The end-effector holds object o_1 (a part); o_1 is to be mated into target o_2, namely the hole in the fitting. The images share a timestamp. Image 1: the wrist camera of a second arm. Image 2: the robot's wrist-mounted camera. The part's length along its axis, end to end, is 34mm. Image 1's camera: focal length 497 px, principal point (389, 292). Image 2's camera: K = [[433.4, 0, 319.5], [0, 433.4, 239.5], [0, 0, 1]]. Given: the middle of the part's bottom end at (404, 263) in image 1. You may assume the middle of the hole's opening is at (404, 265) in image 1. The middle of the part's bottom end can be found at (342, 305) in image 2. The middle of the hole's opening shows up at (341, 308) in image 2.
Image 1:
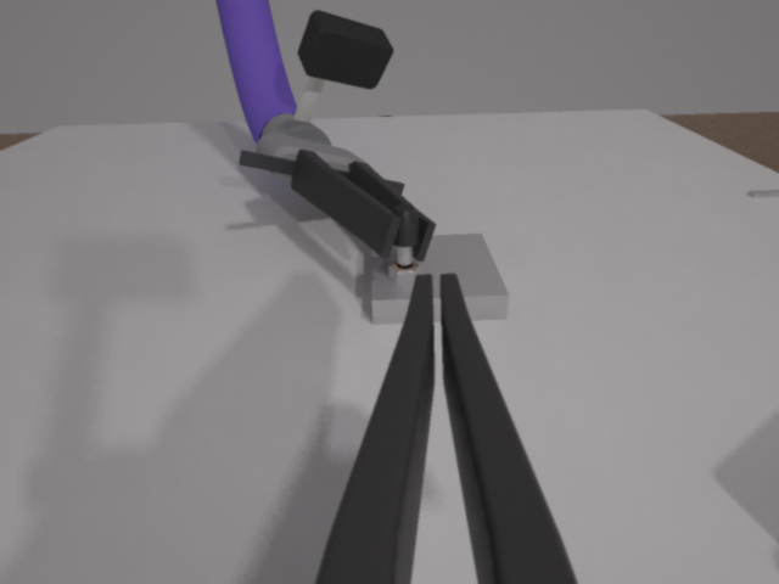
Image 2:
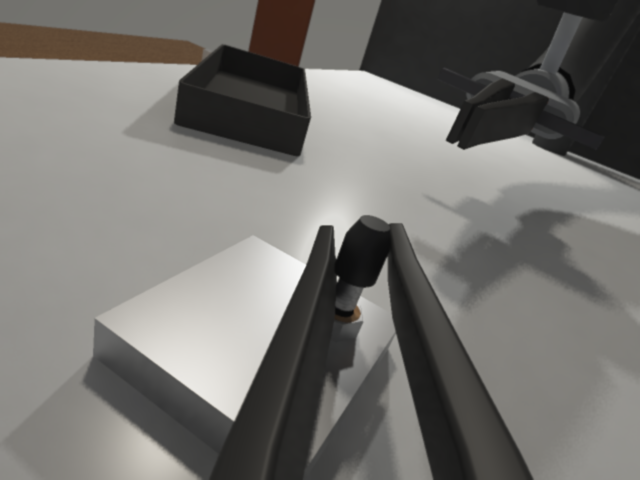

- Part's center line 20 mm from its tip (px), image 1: (404, 231)
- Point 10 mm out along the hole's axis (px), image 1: (404, 249)
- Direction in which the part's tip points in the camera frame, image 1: [0.02, 0.85, 0.53]
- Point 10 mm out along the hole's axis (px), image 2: (349, 286)
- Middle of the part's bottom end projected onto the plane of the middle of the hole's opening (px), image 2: (341, 308)
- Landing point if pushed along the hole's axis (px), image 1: (404, 265)

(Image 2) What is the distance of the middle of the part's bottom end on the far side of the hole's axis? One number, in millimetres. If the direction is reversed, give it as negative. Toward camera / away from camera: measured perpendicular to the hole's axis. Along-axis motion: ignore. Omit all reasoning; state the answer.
0.0
